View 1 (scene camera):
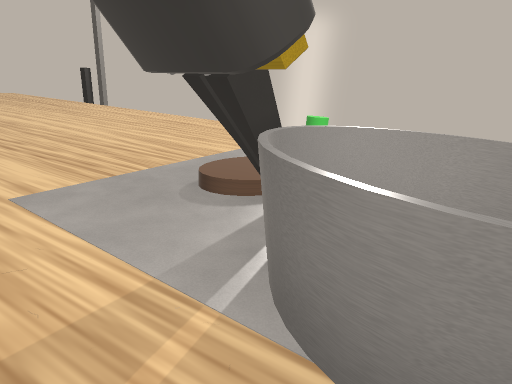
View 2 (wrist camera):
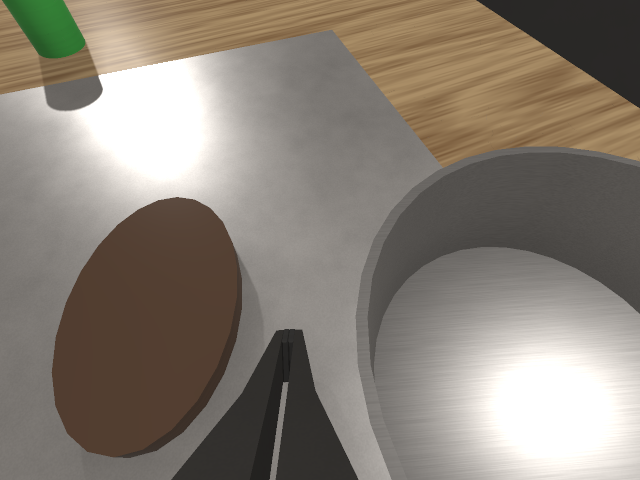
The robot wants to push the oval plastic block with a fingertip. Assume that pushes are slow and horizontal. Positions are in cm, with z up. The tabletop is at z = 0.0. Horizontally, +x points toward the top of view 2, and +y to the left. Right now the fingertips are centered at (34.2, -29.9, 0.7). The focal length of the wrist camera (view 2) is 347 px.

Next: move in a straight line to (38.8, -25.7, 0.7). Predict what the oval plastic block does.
It slides, and turns counterclockwise by about 20° (seen from above).

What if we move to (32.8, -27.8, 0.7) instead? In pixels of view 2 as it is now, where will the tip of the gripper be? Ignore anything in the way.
(236, 381)

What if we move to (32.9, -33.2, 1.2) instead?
(368, 378)

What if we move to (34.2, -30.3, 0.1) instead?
(299, 351)

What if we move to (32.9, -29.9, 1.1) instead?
(288, 377)

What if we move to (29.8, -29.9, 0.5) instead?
(285, 468)
